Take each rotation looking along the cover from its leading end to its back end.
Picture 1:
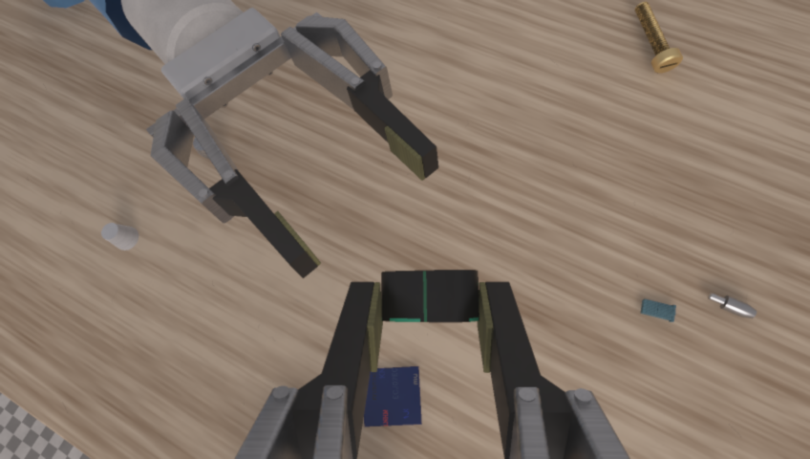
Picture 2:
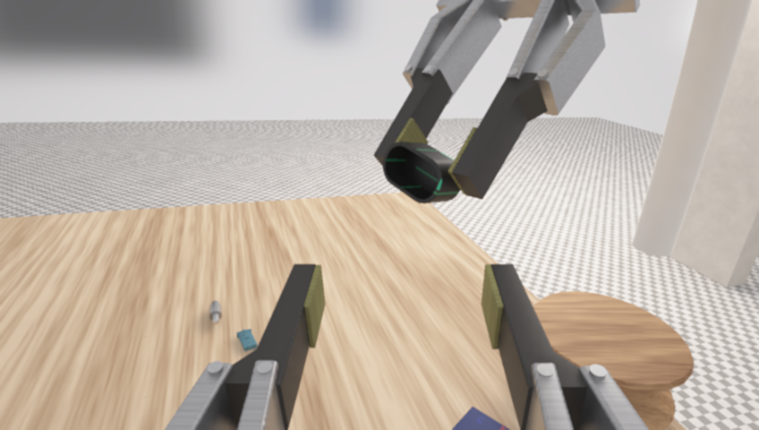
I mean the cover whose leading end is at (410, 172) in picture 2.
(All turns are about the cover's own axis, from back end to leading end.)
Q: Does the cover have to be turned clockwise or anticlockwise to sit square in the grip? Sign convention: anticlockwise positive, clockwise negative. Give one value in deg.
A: 17
